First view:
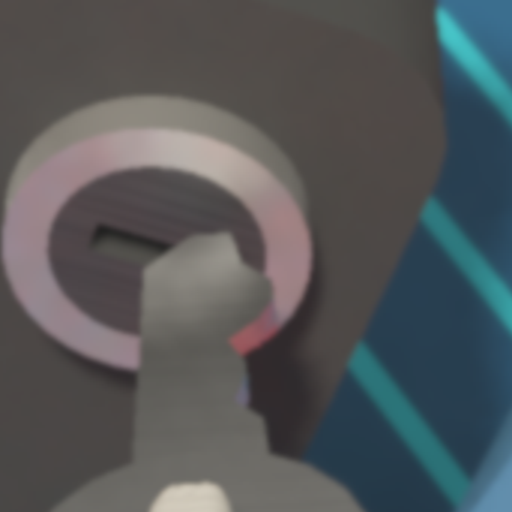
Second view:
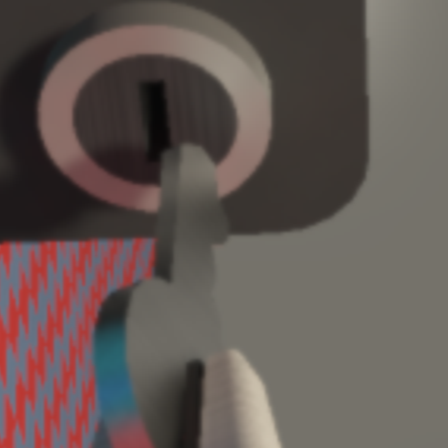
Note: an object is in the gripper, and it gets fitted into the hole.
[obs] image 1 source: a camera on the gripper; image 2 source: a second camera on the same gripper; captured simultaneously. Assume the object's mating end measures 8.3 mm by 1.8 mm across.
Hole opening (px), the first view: x=157, y=254
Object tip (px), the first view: x=212, y=245
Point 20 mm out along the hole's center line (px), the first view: x=146, y=461
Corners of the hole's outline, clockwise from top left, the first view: x=97, y=222, x=227, y=260, x=216, y=286, x=87, y=249
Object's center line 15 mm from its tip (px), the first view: x=206, y=405
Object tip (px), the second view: x=198, y=160
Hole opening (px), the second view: x=155, y=121
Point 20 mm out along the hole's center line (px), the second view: x=147, y=275
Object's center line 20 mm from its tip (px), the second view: x=188, y=317
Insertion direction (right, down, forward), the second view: [-0.06, -0.72, 0.70]
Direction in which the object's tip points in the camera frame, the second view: [-0.04, -0.72, 0.69]
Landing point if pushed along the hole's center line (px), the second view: x=199, y=144
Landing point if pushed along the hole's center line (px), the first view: x=213, y=224
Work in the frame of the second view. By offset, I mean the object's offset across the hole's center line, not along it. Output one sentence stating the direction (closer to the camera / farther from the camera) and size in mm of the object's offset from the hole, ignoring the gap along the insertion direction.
The object is 2.2 mm farther from the camera.
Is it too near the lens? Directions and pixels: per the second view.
No
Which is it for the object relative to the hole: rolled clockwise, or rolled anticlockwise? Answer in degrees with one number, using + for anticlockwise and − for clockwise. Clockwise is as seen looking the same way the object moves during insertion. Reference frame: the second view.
+26
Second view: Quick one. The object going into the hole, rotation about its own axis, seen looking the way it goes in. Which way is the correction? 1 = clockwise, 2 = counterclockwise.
1
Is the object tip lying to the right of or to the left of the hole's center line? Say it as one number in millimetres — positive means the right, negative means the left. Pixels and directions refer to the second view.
+3.9
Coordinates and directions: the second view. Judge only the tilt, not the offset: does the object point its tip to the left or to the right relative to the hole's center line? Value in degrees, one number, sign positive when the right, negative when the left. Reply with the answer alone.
+1
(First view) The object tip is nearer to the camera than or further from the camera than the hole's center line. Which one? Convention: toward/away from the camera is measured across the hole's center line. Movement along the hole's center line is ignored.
Nearer
